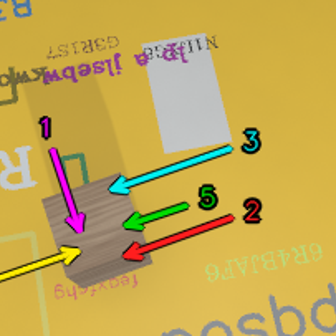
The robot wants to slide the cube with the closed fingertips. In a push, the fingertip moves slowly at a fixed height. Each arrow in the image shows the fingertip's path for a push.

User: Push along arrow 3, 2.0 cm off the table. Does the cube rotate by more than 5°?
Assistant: Yes

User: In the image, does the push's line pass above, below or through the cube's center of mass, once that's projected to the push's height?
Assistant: Above it

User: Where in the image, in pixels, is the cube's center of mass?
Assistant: (100, 233)

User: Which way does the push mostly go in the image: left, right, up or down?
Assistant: left

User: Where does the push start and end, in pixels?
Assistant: From (229, 148) to (112, 189)
